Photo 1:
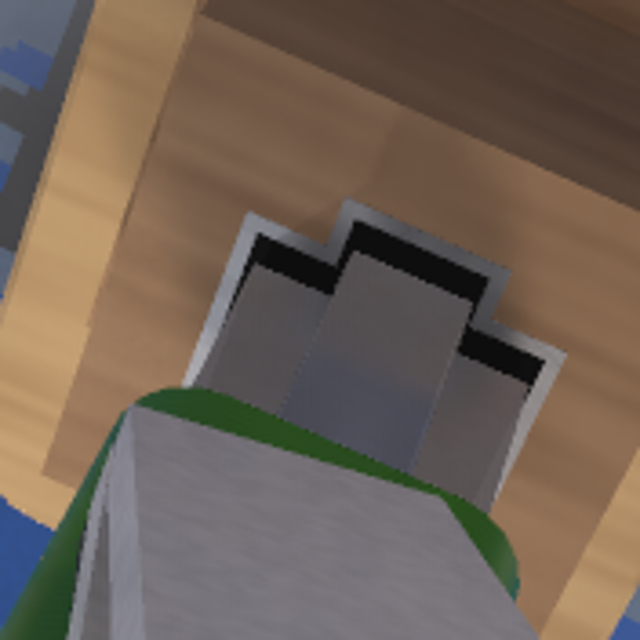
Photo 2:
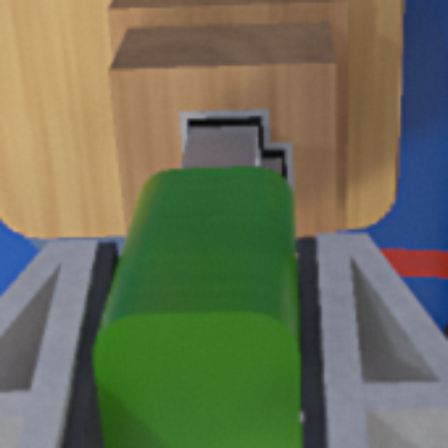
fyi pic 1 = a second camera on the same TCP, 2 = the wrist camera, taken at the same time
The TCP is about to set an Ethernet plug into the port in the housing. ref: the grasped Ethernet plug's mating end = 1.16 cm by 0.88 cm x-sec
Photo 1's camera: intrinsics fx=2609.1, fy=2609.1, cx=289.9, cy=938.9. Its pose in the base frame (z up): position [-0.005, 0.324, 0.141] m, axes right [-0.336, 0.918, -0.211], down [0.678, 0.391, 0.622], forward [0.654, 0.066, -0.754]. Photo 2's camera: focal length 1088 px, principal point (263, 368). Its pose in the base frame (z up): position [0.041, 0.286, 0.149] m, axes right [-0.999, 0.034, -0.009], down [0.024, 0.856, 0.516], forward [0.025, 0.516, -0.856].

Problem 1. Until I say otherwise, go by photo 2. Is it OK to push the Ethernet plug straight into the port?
Yes. It's lined up and straight, so slide it straight in.
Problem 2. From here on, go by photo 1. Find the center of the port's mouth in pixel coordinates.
(369, 372)
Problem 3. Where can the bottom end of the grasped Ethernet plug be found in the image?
(363, 390)
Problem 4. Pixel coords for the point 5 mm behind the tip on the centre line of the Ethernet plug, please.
(338, 451)
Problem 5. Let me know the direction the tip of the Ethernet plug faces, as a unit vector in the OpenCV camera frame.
[0.21, -0.62, 0.75]
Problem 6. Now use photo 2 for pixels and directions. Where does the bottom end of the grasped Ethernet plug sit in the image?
(226, 183)
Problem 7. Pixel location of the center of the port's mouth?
(227, 177)
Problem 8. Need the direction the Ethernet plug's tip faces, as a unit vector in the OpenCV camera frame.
[0.01, -0.52, 0.86]
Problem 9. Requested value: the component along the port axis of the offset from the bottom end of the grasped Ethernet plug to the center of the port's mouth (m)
0.0014 m
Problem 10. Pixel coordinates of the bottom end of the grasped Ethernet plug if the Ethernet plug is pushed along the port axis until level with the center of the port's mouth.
(227, 178)
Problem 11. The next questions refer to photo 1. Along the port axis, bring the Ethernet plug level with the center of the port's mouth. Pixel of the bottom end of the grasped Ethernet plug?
(370, 374)
